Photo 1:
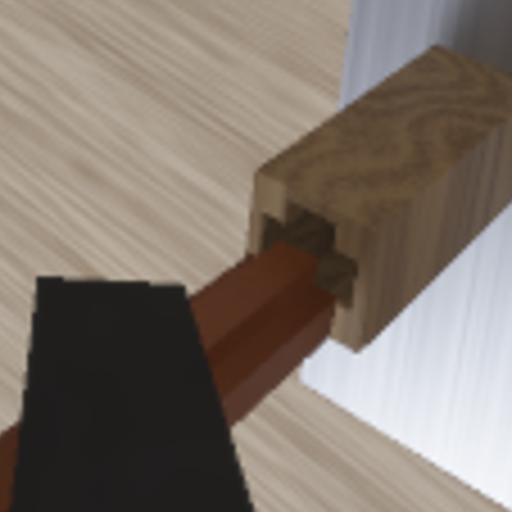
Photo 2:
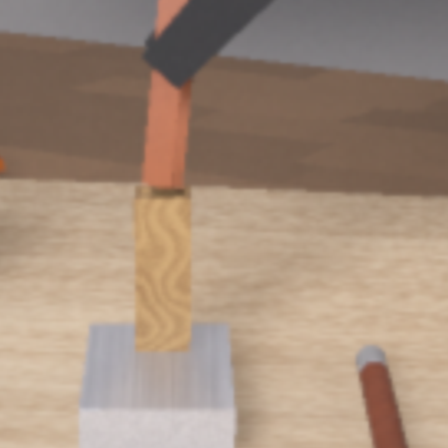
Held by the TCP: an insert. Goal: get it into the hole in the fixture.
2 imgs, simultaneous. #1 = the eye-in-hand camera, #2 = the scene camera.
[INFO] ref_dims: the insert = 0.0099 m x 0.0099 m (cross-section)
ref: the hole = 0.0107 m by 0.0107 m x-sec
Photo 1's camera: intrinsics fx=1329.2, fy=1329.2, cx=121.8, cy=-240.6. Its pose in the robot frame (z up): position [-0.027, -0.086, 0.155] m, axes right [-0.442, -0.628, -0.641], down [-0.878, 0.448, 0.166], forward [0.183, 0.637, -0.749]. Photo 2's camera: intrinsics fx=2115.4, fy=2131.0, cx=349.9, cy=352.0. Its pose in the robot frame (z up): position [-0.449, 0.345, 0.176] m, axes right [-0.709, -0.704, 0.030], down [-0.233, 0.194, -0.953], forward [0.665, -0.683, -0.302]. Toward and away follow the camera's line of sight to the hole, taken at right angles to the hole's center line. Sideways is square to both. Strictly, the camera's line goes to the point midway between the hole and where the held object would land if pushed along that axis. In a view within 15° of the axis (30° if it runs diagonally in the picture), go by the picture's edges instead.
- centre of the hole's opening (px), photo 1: [305, 261]
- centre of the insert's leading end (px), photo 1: [289, 294]
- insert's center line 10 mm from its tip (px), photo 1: [241, 334]
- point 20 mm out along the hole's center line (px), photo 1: [184, 362]
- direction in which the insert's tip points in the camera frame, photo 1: [0.55, -0.03, 0.83]
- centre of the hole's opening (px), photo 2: [162, 192]
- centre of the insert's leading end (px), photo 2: [162, 185]
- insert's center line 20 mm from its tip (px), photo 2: [169, 104]
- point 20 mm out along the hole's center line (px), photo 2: [163, 112]
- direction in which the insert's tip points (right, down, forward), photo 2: [-0.10, 0.99, 0.14]
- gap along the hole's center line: 2.3 mm
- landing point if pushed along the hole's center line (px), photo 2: [162, 194]
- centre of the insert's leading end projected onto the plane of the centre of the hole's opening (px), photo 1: [301, 284]
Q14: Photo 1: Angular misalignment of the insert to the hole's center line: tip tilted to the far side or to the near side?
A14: far side
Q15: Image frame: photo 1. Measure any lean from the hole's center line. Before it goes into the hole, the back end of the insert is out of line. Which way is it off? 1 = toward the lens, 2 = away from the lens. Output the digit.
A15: 1
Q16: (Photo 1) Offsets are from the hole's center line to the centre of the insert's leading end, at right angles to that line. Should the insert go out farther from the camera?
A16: No
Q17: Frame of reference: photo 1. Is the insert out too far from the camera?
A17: Yes
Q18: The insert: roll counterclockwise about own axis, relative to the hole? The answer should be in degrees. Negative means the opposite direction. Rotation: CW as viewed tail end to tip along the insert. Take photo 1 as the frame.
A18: -0.9
